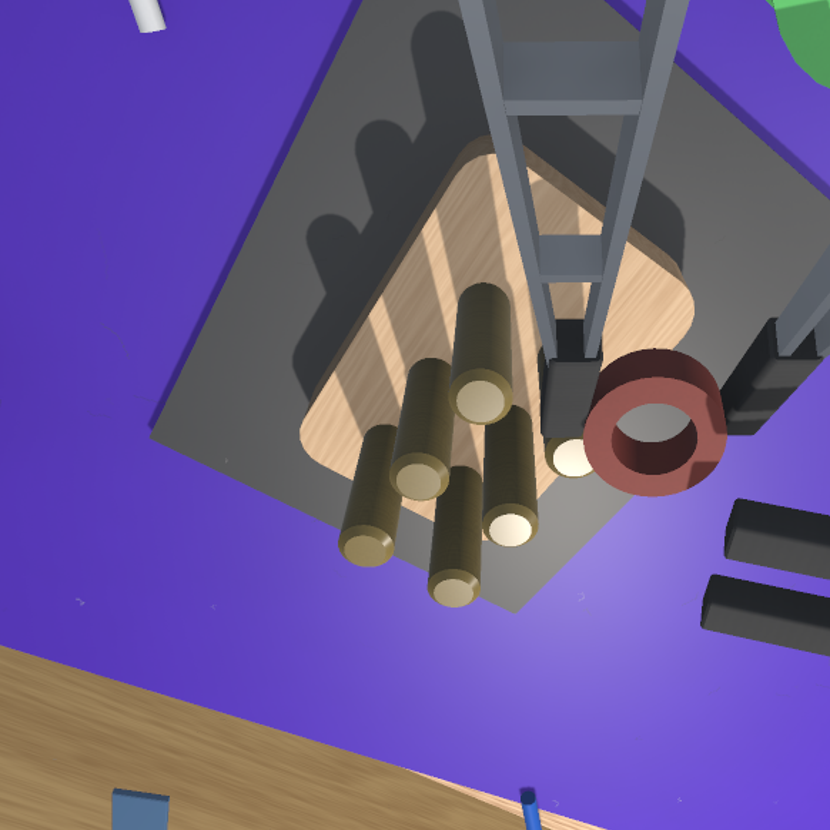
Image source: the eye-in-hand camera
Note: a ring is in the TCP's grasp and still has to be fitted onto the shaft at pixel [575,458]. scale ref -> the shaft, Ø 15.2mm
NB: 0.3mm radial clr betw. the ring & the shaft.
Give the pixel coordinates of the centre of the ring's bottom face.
(652, 408)
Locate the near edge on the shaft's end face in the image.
(571, 439)
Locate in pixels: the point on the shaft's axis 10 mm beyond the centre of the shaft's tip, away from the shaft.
(578, 482)
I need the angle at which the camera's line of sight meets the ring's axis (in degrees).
31°
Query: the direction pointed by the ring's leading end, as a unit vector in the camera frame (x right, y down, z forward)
[0.11, -0.62, 0.78]
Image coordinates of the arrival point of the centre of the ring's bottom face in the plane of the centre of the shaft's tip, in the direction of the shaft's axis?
(633, 345)
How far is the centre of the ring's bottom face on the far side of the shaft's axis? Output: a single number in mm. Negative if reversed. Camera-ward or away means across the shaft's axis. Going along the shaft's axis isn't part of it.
-26.7
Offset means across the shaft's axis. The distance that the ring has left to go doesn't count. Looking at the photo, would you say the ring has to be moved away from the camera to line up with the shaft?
Yes
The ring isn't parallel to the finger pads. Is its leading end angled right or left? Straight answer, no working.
Right
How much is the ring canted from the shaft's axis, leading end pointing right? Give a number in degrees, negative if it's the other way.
7
